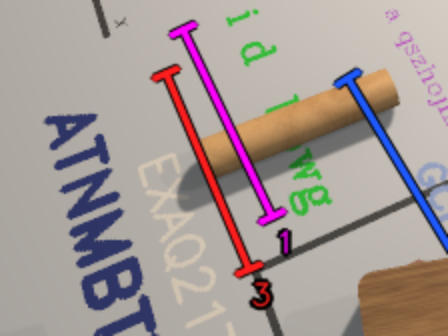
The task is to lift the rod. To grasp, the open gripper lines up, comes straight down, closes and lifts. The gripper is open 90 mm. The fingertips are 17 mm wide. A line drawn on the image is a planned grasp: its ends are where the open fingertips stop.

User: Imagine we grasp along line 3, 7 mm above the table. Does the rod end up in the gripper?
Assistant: Yes.
